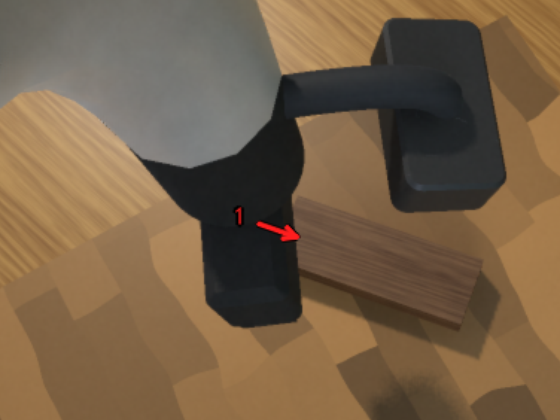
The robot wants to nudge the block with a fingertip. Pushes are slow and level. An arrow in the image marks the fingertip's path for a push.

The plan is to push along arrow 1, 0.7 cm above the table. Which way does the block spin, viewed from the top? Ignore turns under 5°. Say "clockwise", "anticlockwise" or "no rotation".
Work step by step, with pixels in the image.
The push goes from (258, 223) to (296, 236).
In the image, it goes mostly right.
The center of mass is at (378, 264).
The push's line passes through the center of mass.
Pushing right, through the center of mass, slides it with almost no turn.
Answer: no rotation
